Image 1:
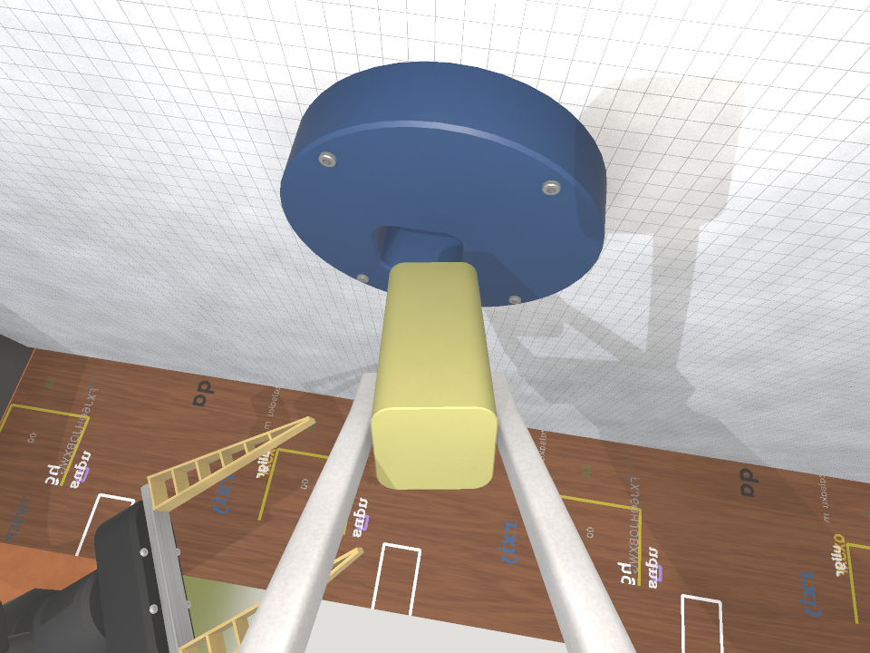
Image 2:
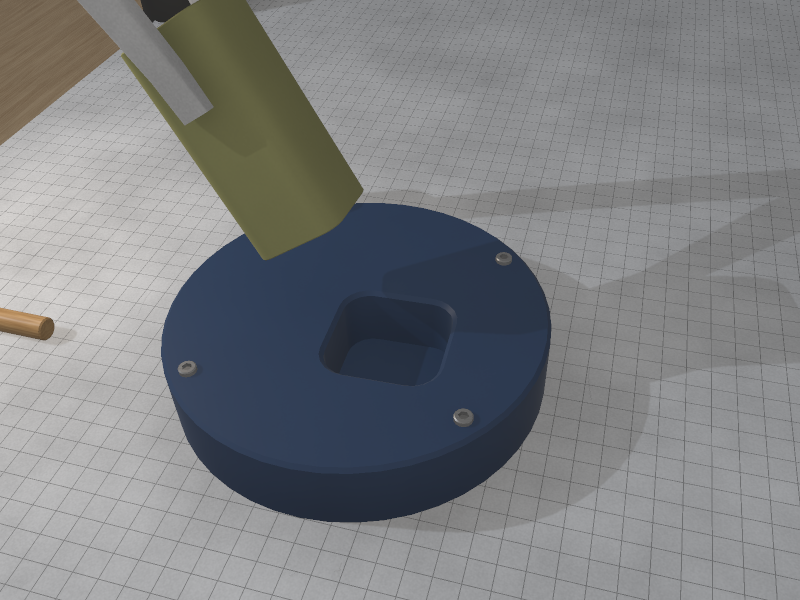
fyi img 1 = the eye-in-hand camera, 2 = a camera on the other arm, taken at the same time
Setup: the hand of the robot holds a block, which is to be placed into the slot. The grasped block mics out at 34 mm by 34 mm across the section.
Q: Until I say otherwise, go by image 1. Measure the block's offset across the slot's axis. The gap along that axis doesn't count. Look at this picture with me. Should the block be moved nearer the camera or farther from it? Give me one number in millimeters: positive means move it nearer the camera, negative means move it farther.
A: -29.8 mm
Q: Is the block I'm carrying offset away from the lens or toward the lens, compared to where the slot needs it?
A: It's offset toward the lens.
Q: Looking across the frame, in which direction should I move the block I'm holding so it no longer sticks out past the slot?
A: To the left.
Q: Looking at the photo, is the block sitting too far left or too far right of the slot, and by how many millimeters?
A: Too far right, 9.5 mm
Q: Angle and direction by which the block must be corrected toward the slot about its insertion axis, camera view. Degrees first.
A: 2.4° clockwise
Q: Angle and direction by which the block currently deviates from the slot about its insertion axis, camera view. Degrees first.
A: 2.4° counterclockwise
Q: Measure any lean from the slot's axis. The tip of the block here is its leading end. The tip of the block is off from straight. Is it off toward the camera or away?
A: away
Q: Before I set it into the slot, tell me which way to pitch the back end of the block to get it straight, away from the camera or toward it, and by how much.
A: Away from the camera by 33.2°
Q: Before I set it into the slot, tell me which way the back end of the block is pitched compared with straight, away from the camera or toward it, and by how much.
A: Toward the camera by 33.2°
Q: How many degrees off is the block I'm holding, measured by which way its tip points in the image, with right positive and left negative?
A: -4.9°
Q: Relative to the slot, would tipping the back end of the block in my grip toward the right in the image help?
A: No
